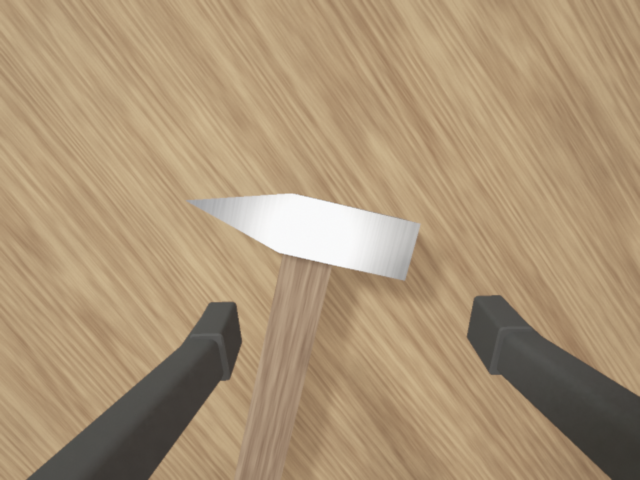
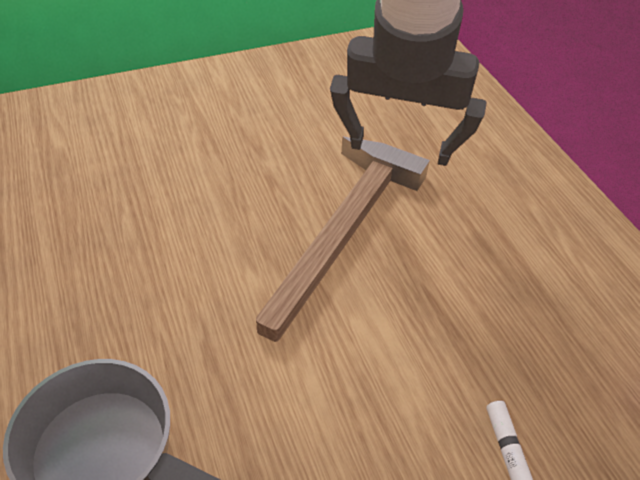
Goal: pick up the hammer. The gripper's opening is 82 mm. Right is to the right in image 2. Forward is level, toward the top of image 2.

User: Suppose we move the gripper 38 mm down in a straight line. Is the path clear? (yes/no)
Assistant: yes
